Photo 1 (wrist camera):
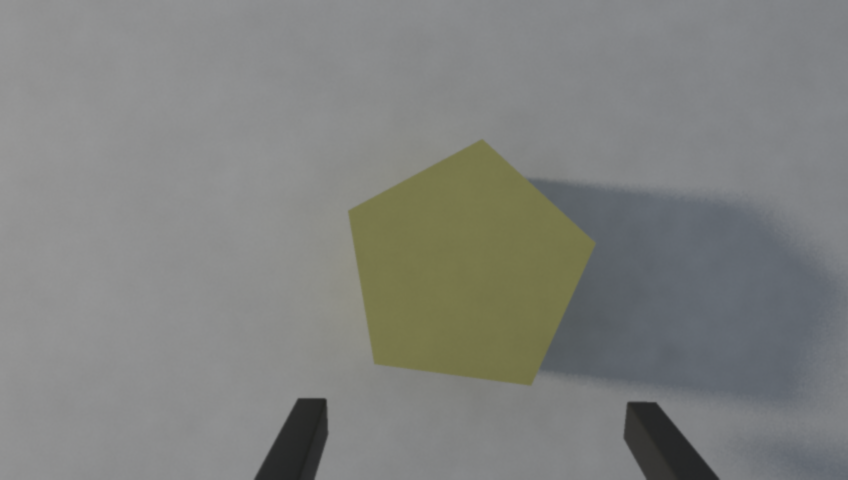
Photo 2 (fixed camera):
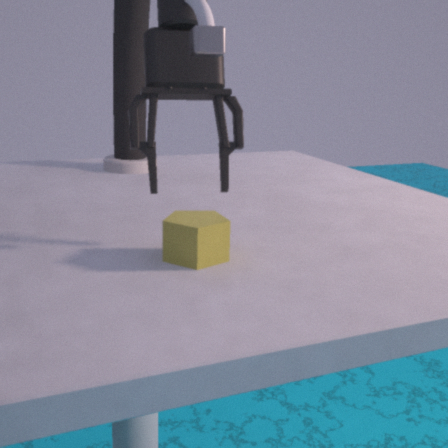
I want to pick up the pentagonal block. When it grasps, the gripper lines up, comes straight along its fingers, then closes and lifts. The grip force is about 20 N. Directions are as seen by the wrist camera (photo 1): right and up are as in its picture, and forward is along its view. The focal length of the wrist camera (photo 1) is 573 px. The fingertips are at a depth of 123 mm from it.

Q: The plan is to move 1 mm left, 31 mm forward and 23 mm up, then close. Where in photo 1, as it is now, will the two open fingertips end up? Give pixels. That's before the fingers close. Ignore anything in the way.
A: (342, 296) and (579, 299)

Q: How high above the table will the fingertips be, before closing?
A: 27 mm

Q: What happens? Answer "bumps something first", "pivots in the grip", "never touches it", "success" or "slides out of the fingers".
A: success
